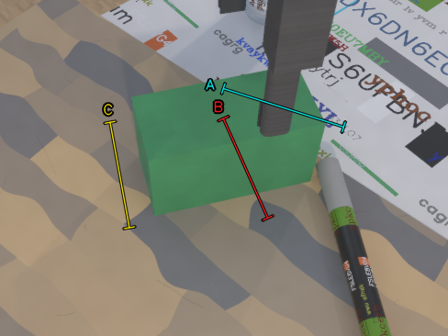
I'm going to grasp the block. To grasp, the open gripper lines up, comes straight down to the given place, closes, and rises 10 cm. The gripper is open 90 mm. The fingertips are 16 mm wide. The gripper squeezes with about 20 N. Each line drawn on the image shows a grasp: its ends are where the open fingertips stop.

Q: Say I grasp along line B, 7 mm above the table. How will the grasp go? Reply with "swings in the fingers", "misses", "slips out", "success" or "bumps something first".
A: success
